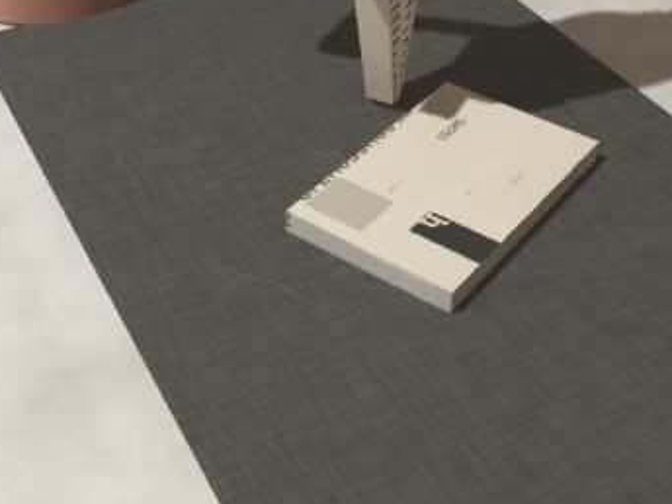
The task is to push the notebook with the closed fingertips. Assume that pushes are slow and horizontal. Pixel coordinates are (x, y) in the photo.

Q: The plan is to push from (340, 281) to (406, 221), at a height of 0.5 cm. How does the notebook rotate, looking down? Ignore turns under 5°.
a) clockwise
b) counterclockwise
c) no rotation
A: c
